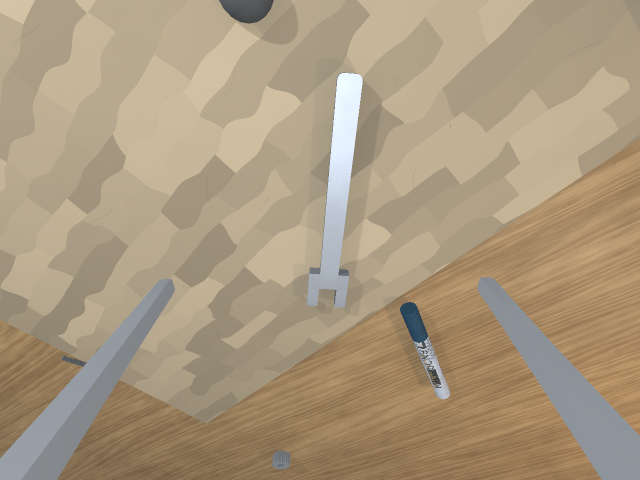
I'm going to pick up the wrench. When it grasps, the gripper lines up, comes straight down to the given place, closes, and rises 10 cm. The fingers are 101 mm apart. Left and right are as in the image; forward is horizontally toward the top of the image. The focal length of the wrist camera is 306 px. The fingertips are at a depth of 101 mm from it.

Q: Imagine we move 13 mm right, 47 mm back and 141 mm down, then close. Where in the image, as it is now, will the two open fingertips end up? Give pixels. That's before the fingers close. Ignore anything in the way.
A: [277, 221] and [402, 220]

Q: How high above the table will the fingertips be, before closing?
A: 6 mm

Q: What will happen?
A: It's held firmly, and lifts cleanly.
